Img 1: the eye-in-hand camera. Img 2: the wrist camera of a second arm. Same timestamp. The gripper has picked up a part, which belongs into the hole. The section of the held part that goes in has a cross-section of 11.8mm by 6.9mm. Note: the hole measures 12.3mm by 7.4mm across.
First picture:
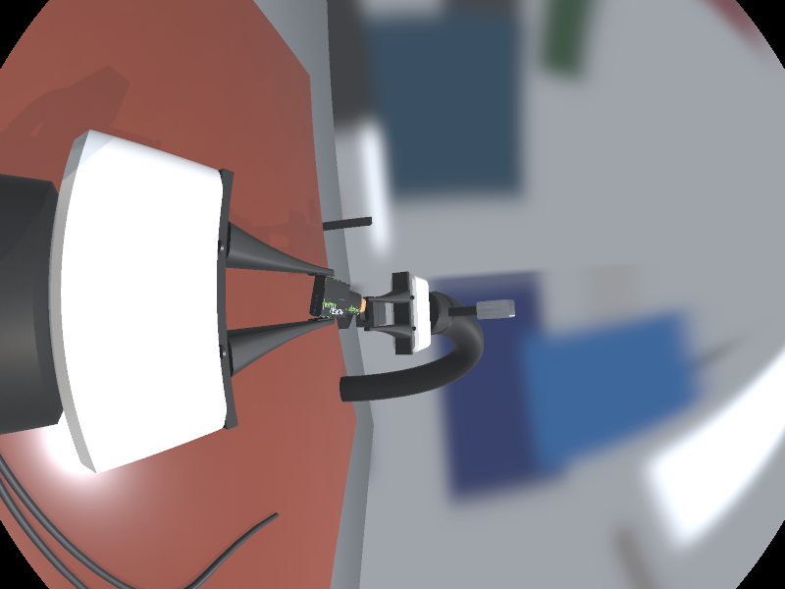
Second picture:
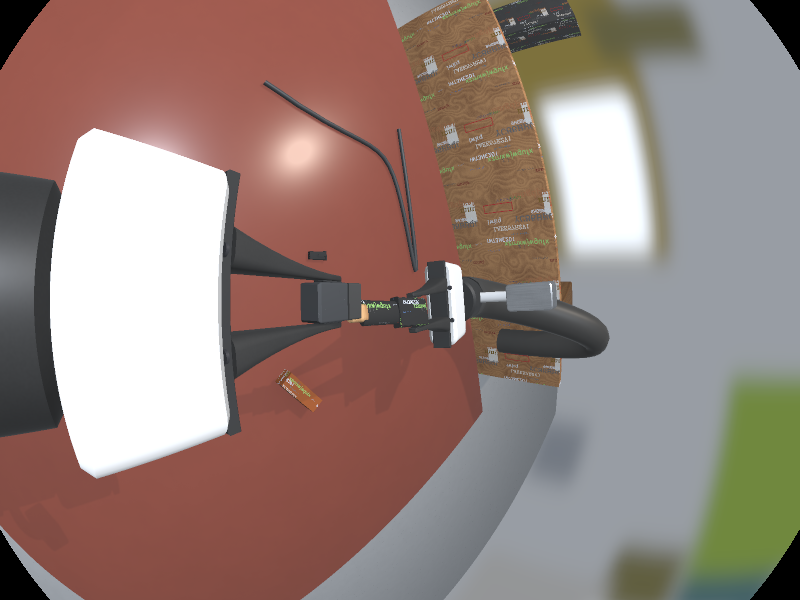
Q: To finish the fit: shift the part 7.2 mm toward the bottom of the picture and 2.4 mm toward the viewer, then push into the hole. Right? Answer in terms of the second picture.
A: No. That move goes the wrong way. Tilt the part's rear end 3° toward the top of the picture and 7° away from the viewer, pivoting on its tip. Twist it 11° anticlockwise, as seen from its rear end. Move the part 7.2 mm toward the top of the picture and 2.4 mm toward the viewer. Then slide it straight in.
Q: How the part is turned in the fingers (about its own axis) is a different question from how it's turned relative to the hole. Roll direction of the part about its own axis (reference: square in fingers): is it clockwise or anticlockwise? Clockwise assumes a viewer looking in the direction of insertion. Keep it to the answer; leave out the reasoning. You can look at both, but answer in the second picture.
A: clockwise
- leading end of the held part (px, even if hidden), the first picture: x=361, y=305
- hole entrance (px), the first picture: x=364, y=314
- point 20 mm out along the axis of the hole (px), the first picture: x=354, y=315
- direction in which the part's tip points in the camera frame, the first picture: [0.16, 0.10, 0.98]
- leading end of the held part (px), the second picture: x=349, y=313
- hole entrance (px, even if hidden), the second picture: x=350, y=300
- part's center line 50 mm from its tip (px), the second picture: x=399, y=312
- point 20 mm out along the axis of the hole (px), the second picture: x=370, y=300
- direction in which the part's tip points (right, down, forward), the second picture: [-0.59, -0.03, -0.81]
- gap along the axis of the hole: 0.8 mm
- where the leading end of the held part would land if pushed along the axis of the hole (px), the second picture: x=348, y=313
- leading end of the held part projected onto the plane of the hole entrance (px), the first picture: x=361, y=305
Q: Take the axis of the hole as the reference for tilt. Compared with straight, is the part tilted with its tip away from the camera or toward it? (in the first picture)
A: It's tilted with its tip away from the camera.
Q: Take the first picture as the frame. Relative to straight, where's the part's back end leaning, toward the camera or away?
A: It's leaning toward the camera.
